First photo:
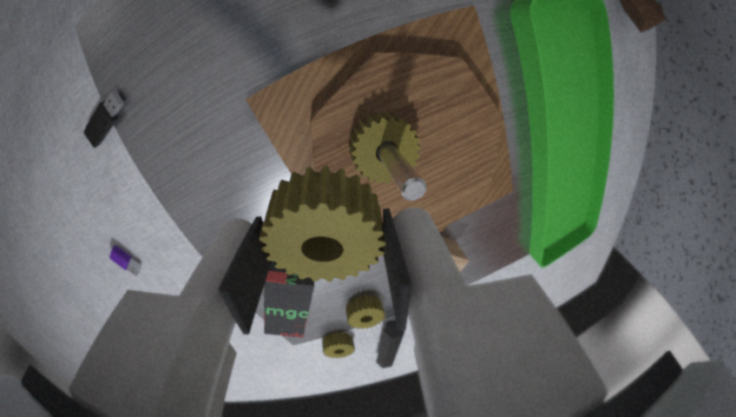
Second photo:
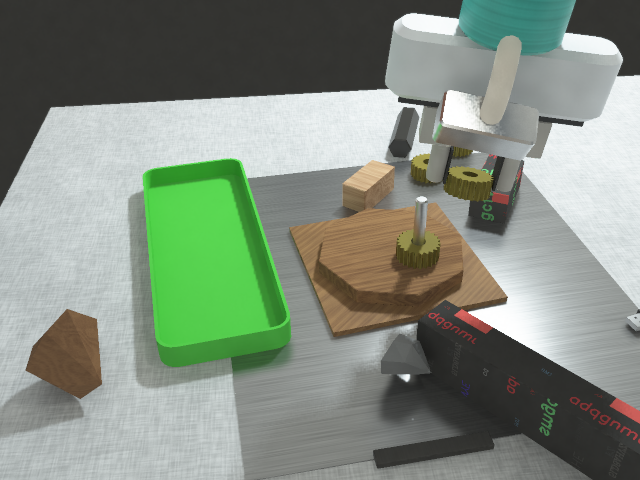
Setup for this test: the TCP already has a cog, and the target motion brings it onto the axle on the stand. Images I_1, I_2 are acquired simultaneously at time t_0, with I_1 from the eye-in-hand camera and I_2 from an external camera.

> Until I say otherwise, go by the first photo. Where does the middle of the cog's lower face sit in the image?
(324, 212)
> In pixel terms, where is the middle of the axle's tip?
(414, 190)
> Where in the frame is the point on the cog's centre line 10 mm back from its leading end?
(322, 236)
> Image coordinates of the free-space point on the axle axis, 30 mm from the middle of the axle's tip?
(450, 243)
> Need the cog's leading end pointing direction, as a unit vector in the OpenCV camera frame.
[-0.08, -0.70, 0.71]
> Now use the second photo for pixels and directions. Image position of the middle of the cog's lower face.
(466, 192)
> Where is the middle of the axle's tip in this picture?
(422, 199)
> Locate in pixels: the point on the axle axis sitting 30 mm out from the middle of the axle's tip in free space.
(424, 164)
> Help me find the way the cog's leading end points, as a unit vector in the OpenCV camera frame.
[-0.11, 0.90, 0.42]
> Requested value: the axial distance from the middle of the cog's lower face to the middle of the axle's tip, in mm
8.1 mm
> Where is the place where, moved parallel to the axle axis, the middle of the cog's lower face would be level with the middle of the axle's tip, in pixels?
(465, 201)
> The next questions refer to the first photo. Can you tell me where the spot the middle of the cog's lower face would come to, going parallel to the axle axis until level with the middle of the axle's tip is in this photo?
(323, 199)
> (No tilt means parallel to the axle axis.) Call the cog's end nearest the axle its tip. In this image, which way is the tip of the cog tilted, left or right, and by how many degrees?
Right, 9 degrees
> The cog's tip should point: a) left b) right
a
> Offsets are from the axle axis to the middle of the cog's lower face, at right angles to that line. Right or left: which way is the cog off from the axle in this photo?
It's off to the left.
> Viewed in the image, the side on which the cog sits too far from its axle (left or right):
Left
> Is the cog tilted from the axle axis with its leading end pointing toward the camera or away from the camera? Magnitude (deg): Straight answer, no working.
Toward, 10°
